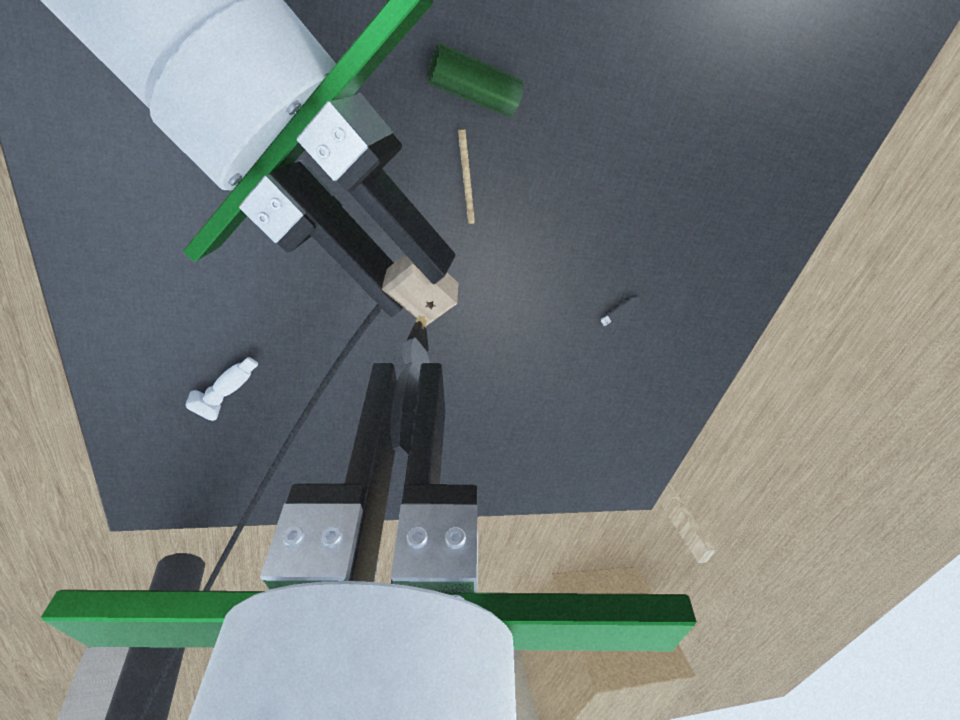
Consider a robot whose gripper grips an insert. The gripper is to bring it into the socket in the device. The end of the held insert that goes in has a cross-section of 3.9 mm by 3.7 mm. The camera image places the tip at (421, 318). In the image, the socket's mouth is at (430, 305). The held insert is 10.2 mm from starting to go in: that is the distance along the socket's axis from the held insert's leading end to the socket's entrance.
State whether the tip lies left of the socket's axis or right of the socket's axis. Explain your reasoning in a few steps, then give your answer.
Tip at (421, 318), socket at (430, 305)
Gap along the axis ≈ 10.2 mm
Pushed straight in, it lands at (424, 302)
Its miss has a component of 6.5 px left
Scale that way ≈ 2.63 px/mm
Offset = 6.5 / 2.63 = 2.5 mm
Answer: Left
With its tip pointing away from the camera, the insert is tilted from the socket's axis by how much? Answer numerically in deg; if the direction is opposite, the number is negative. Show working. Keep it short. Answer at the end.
If it were straight, the insert would be seen about 39° from end-on
It's seen about 39° from end-on
Its rear end leans 39 - 39 = 0°
Answer: 0
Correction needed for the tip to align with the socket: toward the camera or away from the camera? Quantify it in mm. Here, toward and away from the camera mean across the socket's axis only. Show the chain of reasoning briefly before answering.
Tip at (421, 318), socket at (430, 305)
Gap along the axis ≈ 10.2 mm
Pushed straight in, it lands at (424, 302)
Its miss has a component of 2.2 px toward the camera
Scale that way ≈ 2.09 px/mm
Offset = 2.2 / 2.09 = 1.1 mm
Answer: Away, 1.1 mm
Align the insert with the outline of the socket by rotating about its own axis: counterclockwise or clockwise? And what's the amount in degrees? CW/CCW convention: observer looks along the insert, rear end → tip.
Hard to tell from this view: somewhere between 7° counterclockwise and 37° counterclockwise. I'd look again from closer, or from another side.
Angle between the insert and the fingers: 0°
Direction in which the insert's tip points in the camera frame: [0.00, -0.69, 0.73]
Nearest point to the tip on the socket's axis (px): (428, 321)
